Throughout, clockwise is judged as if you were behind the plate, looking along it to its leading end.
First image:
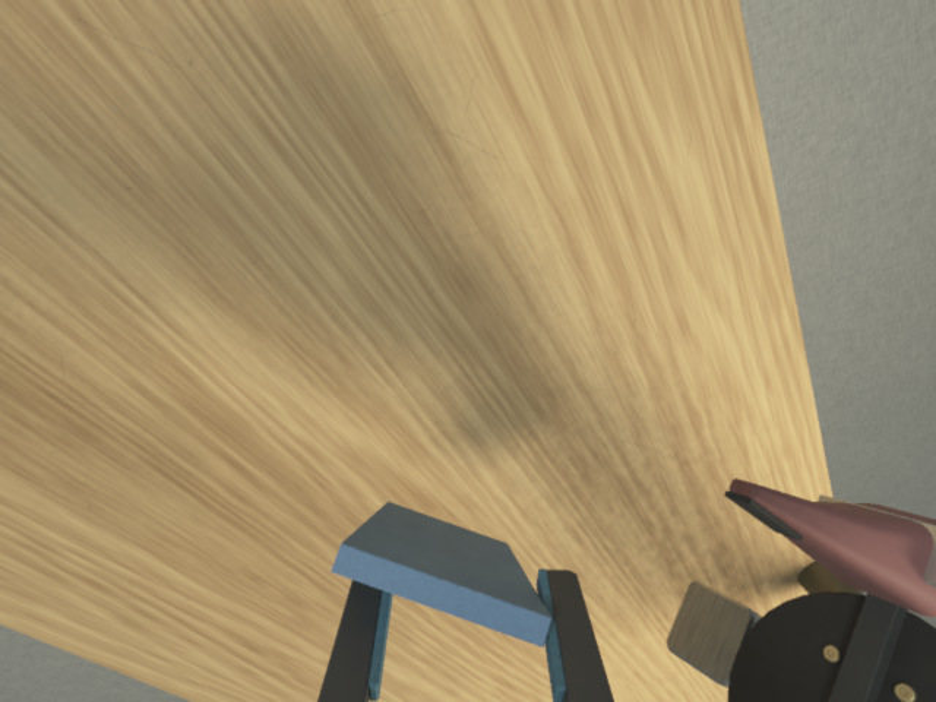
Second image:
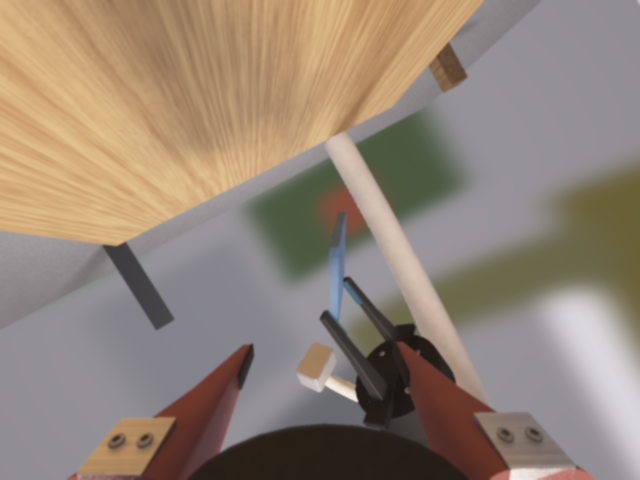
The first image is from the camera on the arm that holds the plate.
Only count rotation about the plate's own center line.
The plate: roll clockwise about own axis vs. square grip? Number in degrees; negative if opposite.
17
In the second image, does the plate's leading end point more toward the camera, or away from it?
Toward
